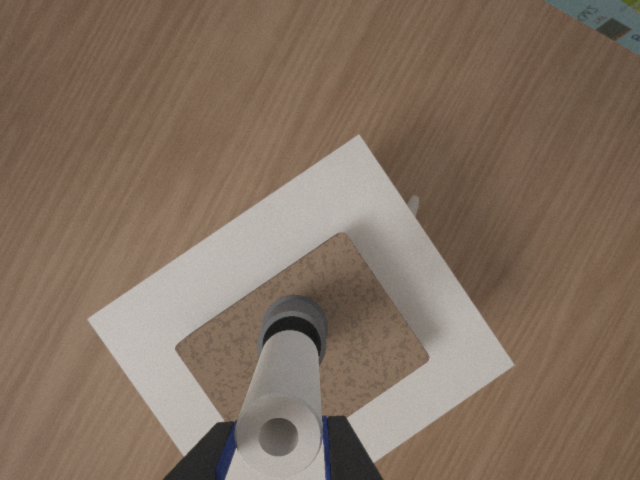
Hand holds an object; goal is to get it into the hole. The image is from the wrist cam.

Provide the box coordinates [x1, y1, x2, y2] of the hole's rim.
[262, 316, 321, 374]
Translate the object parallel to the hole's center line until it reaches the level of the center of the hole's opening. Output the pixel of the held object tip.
(289, 356)
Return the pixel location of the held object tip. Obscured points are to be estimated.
(289, 358)
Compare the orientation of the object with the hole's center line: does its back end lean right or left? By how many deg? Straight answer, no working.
Right, 1°
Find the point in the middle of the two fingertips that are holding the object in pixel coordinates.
(281, 424)
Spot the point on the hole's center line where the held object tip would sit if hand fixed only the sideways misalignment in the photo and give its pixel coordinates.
(291, 346)
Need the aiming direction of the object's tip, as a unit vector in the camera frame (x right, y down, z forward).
[-0.03, -0.06, 1.00]
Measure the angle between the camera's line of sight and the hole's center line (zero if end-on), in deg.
17°
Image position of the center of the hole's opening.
(291, 345)
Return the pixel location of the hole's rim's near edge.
(296, 316)
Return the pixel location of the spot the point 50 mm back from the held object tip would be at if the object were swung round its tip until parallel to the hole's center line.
(278, 421)
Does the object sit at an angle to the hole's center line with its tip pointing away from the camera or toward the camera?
Toward
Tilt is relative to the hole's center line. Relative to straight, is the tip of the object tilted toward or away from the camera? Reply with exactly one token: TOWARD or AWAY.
TOWARD
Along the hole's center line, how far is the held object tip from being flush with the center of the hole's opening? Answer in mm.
2.0 mm
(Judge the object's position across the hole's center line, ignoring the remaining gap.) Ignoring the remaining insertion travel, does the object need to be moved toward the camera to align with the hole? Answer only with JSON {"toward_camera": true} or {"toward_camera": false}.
{"toward_camera": true}
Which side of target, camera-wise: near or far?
Far.
